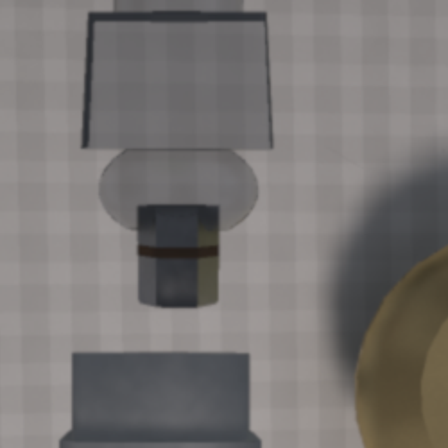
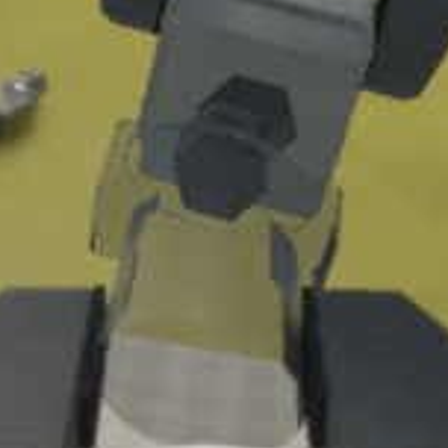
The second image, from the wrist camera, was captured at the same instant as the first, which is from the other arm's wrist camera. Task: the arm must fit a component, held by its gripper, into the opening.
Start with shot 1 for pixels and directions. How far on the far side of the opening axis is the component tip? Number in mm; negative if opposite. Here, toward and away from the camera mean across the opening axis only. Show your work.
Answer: Shot 1: tip at [178, 303], opening at [161, 352]
Shot 2: tip at [223, 143], opening at [247, 122]
Let g be the gap along the axis, d the offset away from shot 1's camera, and s the offset to the right in shot 1
s ≈ 2.2 mm
In shot 1 it looks 6.3 mm out along the axis: 1.0 g + 0.01 d = 6.3
In shot 2 it looks 2.7 mm out along the axis: 0.4 g + 0.91 d - 0.11 s = 2.7
Solving: g = 6.3 mm, d = 0.5 mm
Answer: +0.5

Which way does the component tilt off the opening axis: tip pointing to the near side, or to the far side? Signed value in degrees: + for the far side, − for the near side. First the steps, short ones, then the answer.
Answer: If it were straight, the component would be seen about 92° from end-on
It's seen about 83° from end-on
Its rear end leans 92 - 83 = 9° to the near side, so its tip points to the far side
Answer: +9
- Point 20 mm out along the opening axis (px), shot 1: [161, 195]
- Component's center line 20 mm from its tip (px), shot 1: [178, 143]
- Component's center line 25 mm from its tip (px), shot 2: [216, 212]
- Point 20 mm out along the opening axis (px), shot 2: [235, 200]
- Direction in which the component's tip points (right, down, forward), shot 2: [0.02, -0.27, 0.96]
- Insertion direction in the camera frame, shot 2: [0.07, -0.42, 0.91]
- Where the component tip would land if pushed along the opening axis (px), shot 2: [228, 120]
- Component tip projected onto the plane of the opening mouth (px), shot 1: [178, 352]

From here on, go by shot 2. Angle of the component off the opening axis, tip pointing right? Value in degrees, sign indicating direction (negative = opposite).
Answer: -1

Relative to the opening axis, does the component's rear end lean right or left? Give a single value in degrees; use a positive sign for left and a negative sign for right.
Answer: -1
